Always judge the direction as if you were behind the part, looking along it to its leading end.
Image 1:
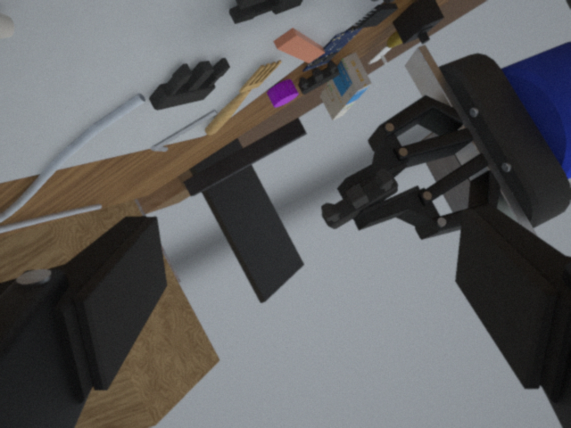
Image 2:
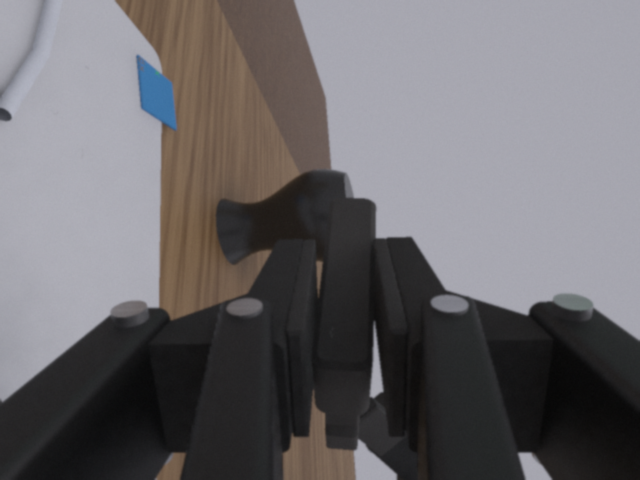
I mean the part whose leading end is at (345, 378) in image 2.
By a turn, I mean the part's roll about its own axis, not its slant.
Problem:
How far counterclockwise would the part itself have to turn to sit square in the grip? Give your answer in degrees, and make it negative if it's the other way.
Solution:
4
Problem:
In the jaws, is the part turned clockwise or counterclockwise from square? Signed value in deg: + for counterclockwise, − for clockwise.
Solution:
-4
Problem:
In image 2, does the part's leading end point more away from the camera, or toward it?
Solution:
away
